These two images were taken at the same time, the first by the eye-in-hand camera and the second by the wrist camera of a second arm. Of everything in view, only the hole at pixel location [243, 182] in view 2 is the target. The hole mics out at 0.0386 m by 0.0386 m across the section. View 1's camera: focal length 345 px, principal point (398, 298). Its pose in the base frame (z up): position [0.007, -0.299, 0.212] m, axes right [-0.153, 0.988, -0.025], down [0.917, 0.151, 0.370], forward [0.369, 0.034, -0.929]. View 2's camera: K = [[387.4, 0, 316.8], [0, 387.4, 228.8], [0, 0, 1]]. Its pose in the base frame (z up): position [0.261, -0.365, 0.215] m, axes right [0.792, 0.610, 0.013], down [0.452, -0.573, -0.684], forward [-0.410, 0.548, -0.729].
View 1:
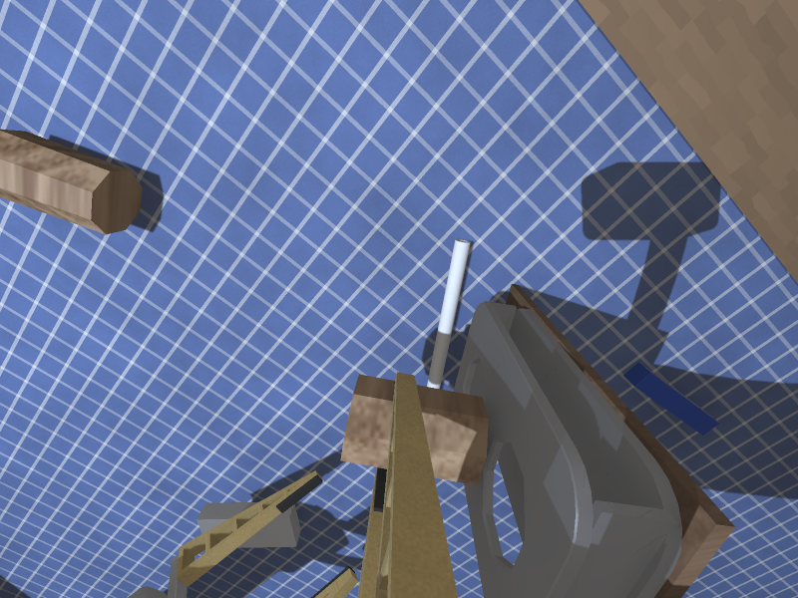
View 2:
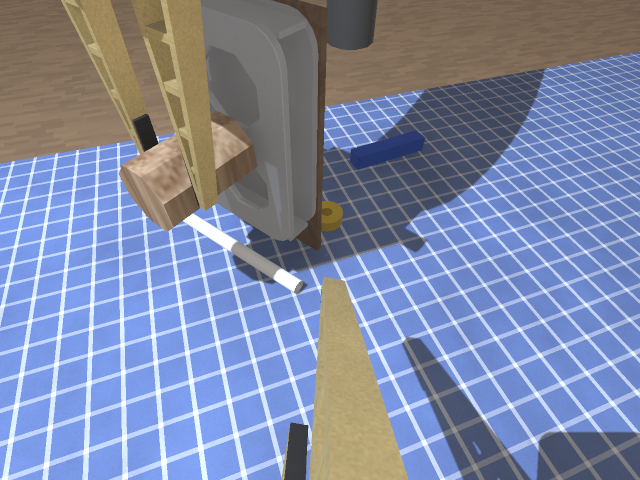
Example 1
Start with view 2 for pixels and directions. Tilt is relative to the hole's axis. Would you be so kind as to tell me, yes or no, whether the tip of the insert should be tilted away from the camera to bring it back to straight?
Yes
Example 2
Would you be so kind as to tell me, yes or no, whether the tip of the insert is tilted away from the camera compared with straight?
No
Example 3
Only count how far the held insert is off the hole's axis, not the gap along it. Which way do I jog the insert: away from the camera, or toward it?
away
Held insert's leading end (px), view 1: (474, 439)
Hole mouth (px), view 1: (472, 396)
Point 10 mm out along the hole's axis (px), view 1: (453, 393)
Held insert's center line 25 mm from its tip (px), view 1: (419, 429)
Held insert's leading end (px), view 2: (232, 143)
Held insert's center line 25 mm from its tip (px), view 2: (196, 167)
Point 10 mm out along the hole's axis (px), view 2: (231, 190)
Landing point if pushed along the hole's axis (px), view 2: (237, 140)
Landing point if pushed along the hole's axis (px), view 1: (483, 440)
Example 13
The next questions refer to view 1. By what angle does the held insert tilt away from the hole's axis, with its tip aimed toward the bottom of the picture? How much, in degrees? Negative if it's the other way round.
+2
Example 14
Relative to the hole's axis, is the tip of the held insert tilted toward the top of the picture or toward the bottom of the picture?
Down
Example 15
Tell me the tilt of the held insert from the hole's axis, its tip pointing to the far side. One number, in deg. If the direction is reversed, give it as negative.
-1
